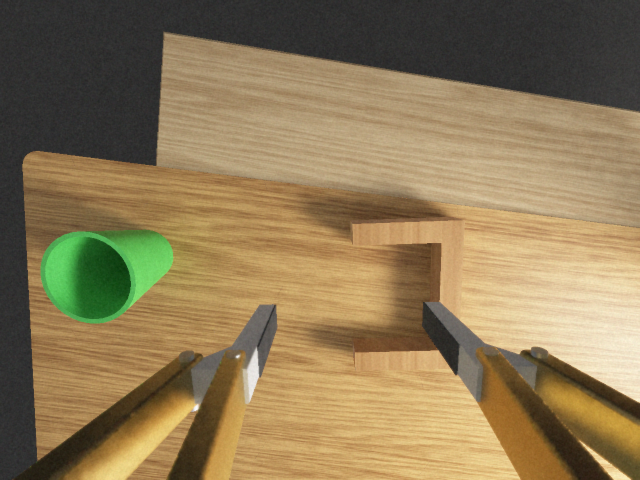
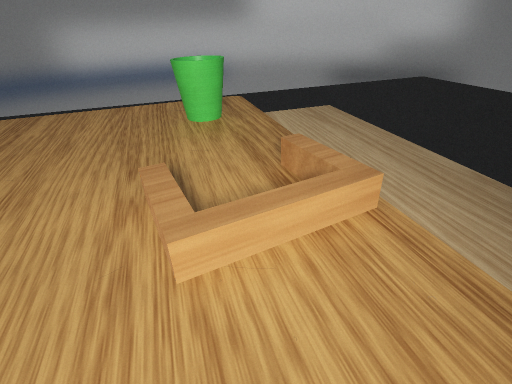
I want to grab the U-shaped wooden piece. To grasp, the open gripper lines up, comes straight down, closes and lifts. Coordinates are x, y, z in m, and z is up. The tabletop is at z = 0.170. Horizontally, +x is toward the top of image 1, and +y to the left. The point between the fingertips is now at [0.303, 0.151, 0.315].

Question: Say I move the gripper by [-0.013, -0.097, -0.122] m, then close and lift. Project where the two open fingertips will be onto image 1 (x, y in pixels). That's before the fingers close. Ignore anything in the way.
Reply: [410, 270] and [491, 269]

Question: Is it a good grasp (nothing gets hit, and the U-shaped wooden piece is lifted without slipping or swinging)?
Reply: Yes.

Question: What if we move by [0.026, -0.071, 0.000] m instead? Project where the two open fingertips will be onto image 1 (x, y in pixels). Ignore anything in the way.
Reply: [429, 264] and [583, 261]

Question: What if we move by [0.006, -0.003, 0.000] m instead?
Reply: [282, 305] and [429, 302]

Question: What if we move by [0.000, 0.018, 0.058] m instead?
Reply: [186, 399] and [423, 397]

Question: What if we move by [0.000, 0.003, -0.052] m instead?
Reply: [285, 281] and [393, 279]

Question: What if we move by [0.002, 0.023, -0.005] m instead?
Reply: [231, 306] and [372, 304]

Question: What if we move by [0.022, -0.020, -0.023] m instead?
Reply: [319, 259] and [448, 256]

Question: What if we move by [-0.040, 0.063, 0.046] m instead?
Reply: [85, 473] and [277, 473]

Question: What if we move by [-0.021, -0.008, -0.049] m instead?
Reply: [302, 314] and [409, 312]
